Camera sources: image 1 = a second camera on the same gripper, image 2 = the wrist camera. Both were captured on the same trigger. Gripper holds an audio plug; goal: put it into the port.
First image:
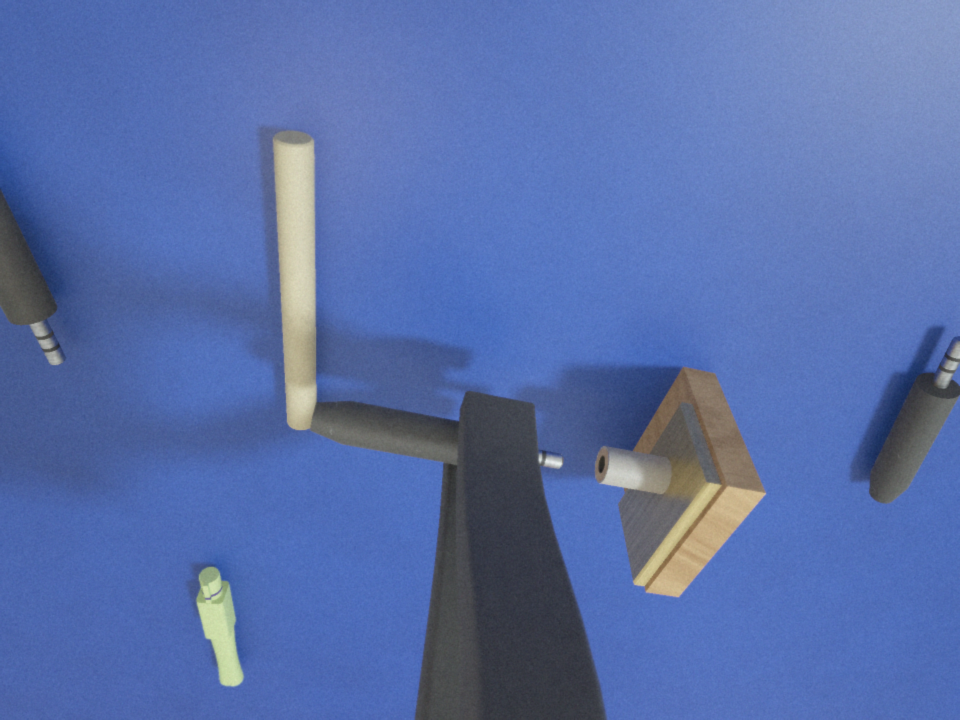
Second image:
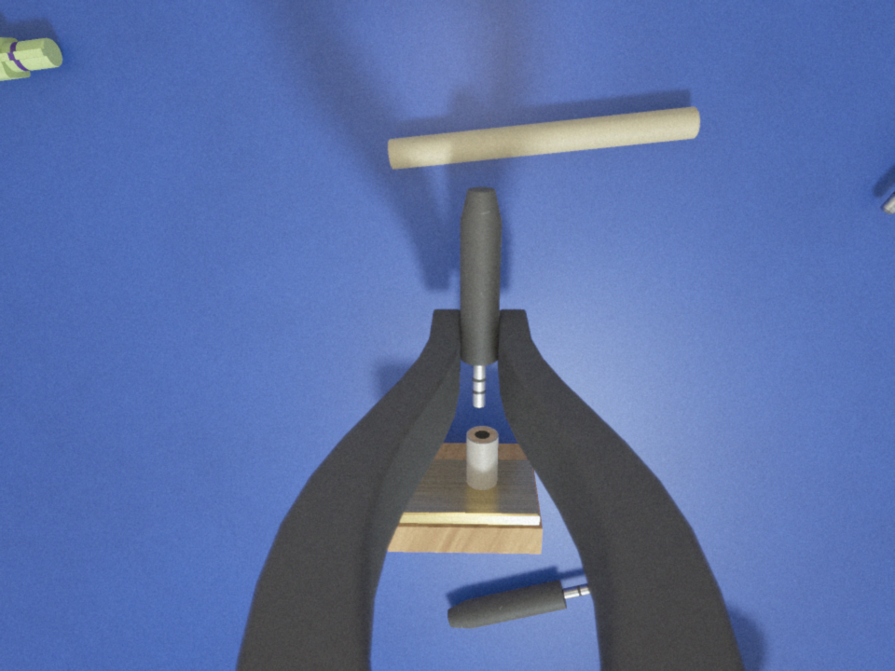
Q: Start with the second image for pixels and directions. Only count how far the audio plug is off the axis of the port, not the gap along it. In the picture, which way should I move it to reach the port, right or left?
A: right
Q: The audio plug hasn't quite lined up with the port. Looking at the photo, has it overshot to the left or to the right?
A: It has overshot to the left.
